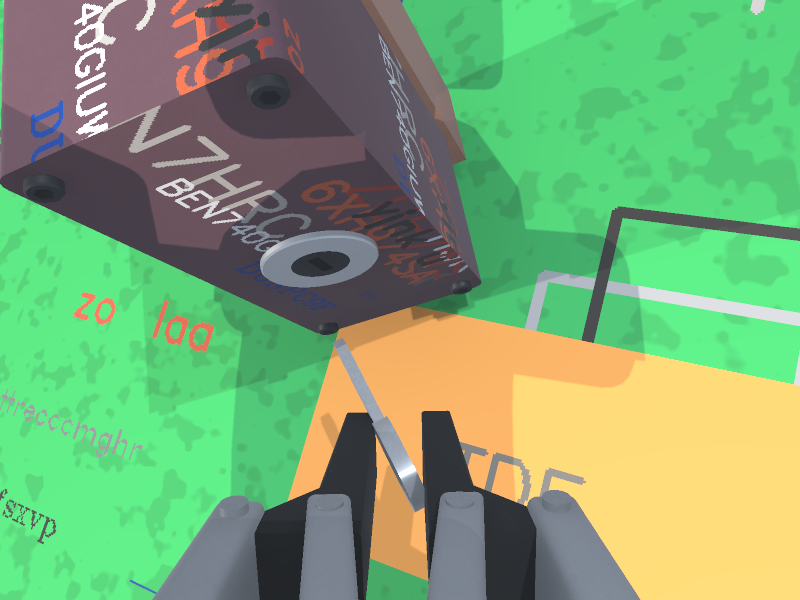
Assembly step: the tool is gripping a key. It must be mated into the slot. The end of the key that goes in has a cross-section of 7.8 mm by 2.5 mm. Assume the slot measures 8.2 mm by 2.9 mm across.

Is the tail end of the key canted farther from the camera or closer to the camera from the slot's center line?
closer
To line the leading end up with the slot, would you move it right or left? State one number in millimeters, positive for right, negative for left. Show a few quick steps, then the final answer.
Leading end at (338, 341), slot at (320, 264)
Gap along the axis ≈ 17.7 mm
Pushed straight in, it lands at (327, 272)
Its miss has a component of 5.2 px right
Scale that way ≈ 4.24 px/mm
Offset = 5.2 / 4.24 = 1.2 mm
=> -1.2
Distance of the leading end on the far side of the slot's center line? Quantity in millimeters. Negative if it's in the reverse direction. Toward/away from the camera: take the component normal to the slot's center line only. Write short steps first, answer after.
Leading end at (338, 341), slot at (320, 264)
Gap along the axis ≈ 17.7 mm
Pushed straight in, it lands at (327, 272)
Its miss has a component of 9.1 px farther from the camera
Scale that way ≈ 1.69 px/mm
Offset = 9.1 / 1.69 = 5.4 mm
=> 5.4
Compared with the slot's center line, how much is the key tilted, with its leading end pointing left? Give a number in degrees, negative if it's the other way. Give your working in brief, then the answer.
Leading end at (338, 341)
30 mm back along its center line: (396, 456)
If it were straight, that would be at (359, 472)
The difference has a component of 38.8 px right
At about 4.66 px/mm, that's 38.8 / 4.66 = 8.3 mm
Its tail end leans asin(8.3 / 30) = 16° that way, so its leading end points left
=> 16
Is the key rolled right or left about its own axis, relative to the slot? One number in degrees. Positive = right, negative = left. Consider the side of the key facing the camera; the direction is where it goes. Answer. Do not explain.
20
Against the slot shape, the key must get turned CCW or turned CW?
CCW
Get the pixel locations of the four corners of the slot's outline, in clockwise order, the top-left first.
(306, 260), (317, 256), (334, 267), (323, 271)
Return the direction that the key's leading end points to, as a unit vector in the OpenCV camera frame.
[-0.45, -0.79, 0.41]
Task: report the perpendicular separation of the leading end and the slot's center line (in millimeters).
5.5
